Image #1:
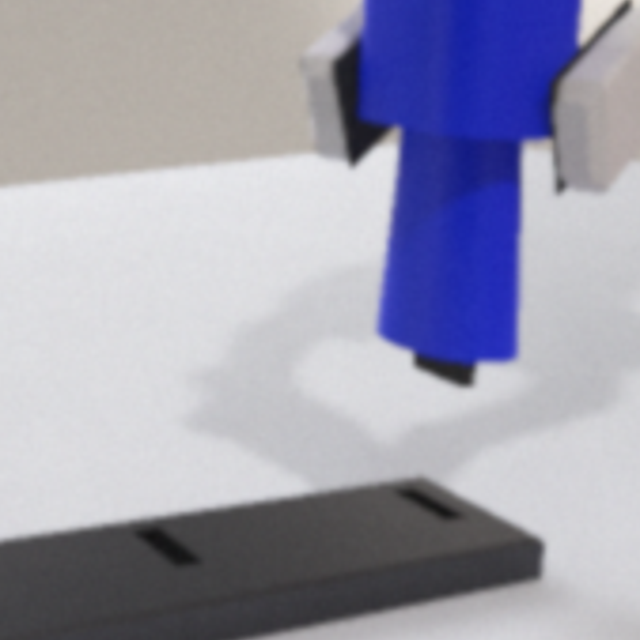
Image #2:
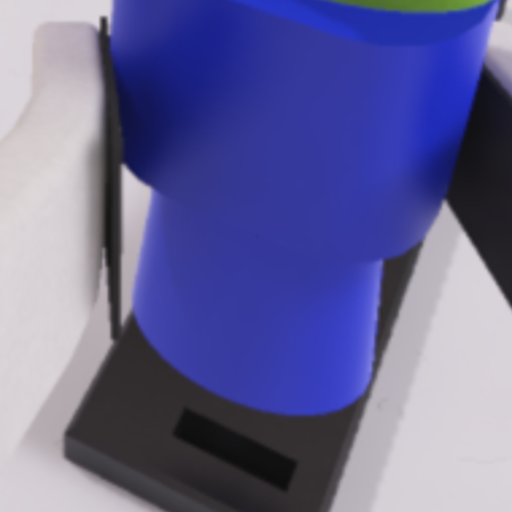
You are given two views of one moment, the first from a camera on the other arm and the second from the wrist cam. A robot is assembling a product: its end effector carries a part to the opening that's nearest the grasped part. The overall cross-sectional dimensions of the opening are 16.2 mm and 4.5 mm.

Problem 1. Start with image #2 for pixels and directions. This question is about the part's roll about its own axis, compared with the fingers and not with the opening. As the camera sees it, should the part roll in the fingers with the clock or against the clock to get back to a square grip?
against the clock

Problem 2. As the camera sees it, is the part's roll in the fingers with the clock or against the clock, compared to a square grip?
with the clock

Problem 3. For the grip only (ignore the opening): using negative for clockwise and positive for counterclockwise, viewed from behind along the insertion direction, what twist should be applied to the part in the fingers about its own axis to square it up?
28°
